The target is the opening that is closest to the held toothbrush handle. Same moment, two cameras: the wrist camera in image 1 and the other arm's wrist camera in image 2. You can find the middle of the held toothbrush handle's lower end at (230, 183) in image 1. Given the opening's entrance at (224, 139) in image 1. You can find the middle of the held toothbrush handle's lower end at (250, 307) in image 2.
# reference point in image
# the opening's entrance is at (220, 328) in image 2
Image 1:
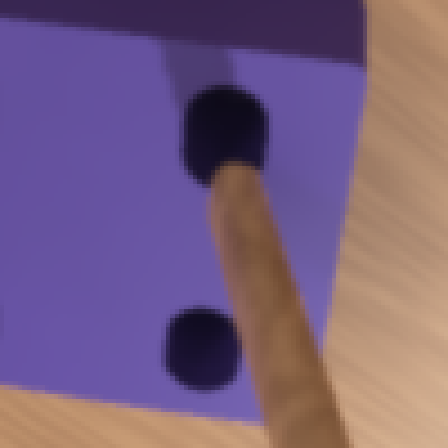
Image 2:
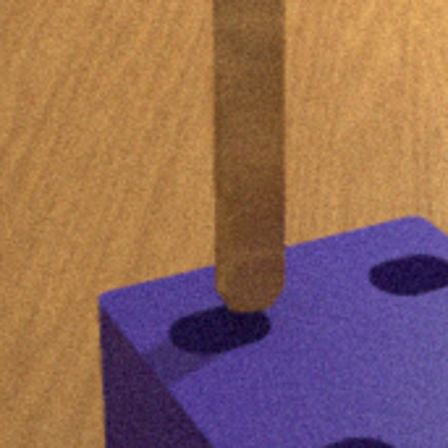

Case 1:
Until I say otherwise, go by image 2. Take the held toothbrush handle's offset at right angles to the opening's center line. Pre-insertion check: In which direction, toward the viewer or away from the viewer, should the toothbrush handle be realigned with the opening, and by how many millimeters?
Toward the viewer, 5.0 mm
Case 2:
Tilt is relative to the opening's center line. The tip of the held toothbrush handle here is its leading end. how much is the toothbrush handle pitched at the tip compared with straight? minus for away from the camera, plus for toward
+18.7°
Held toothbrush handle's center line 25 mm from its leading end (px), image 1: (260, 284)
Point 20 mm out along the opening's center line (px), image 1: (210, 200)
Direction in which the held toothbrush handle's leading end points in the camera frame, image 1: [-0.24, -0.55, 0.80]
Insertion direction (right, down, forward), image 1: [0.04, -0.42, 0.91]
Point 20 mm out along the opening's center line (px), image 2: (221, 237)
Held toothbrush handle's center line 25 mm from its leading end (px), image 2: (250, 180)
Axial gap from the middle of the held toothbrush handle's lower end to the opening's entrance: 1.6 mm
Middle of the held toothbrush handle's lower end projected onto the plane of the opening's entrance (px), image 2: (250, 314)
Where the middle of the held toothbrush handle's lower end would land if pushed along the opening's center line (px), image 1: (230, 179)
